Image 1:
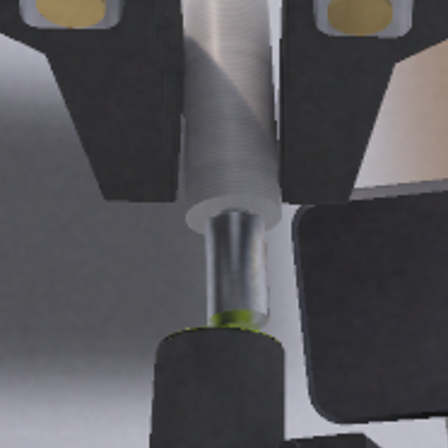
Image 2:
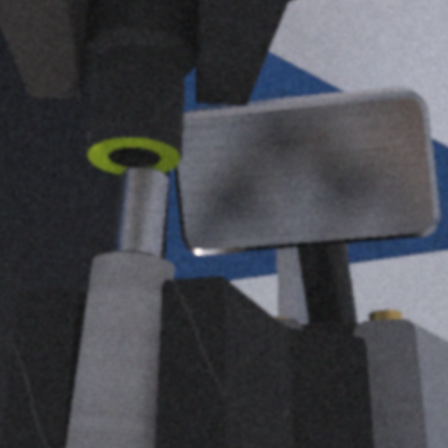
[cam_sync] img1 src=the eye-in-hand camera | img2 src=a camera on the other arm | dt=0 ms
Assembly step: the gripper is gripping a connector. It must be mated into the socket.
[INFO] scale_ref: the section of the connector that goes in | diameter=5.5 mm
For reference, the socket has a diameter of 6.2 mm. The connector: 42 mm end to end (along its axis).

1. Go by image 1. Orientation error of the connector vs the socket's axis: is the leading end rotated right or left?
right
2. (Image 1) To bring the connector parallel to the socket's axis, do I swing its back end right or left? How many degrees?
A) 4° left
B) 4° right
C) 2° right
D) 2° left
B
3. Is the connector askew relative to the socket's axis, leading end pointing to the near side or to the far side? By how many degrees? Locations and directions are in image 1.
0°
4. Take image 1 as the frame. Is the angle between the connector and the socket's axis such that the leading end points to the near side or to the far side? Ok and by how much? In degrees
0°
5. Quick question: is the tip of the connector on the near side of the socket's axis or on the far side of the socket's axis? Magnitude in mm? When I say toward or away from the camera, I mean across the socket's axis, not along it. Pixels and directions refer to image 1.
0 mm
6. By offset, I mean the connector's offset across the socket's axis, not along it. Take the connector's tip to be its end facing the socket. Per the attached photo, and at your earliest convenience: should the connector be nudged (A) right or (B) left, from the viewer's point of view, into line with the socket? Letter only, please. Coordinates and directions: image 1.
B
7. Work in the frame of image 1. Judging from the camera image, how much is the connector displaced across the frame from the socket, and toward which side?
1 mm toward the right
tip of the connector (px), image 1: (238, 330)
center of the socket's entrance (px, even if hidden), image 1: (221, 349)
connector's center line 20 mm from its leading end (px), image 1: (230, 133)
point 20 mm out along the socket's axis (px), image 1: (228, 149)
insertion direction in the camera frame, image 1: [0.03, 0.86, -0.51]
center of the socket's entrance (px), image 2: (134, 157)
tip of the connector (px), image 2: (145, 170)
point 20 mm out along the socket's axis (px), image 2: (123, 332)
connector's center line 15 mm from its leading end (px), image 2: (129, 301)
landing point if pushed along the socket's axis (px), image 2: (146, 155)
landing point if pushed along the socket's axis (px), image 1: (238, 350)
